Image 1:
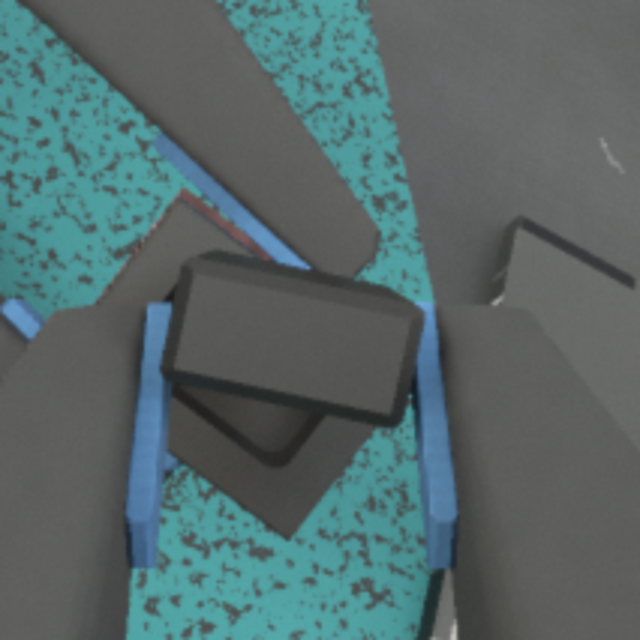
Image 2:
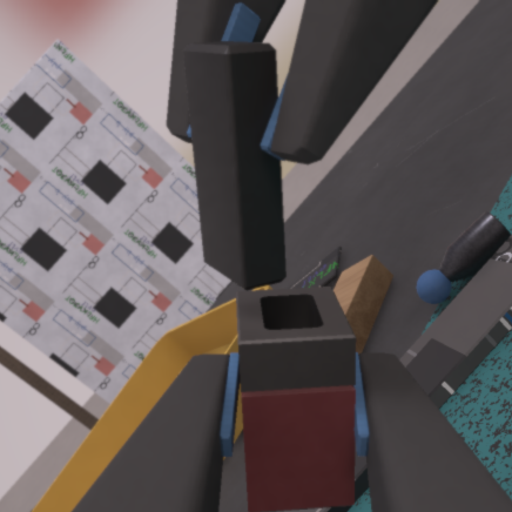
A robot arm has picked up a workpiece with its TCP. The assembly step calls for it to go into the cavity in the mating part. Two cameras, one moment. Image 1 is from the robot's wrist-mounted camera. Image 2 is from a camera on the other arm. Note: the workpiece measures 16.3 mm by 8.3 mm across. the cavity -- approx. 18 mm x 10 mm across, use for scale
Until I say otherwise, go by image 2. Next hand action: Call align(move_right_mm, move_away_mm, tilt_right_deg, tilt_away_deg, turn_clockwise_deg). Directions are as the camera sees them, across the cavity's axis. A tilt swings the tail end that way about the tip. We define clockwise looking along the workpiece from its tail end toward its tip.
align(7.8, 0.1, 1, 4, 25)
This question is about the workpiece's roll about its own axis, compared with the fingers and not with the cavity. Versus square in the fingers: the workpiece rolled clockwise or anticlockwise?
Clockwise
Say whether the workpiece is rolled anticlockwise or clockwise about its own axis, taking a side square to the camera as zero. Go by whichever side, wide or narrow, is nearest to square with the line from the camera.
Anticlockwise
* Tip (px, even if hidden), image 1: [291, 314]
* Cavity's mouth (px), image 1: [233, 372]
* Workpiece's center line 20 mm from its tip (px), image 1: [292, 328]
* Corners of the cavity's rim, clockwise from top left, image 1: [187, 268], [347, 388], [279, 476], [119, 356]
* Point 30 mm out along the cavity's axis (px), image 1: [238, 431]
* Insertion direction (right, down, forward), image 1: [-0.03, -0.06, 1.00]
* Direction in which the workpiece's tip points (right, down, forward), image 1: [0.02, 0.00, 1.00]
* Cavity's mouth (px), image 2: [290, 310]
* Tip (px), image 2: [244, 274]
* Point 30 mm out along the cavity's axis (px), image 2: [285, 134]
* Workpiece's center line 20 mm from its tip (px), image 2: [235, 156]
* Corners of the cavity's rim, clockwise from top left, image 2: [259, 296], [312, 293], [325, 327], [264, 330]
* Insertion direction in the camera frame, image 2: [0.03, 0.93, 0.37]
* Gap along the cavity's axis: 7 mm
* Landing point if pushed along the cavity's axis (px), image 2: [246, 312]
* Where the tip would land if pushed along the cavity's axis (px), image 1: [288, 305]
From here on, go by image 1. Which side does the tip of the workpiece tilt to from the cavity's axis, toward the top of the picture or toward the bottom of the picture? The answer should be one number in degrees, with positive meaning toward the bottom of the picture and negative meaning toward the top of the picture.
3
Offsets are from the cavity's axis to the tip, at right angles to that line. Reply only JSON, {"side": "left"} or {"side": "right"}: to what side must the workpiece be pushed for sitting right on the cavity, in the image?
{"side": "left"}
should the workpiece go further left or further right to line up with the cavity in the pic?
further left
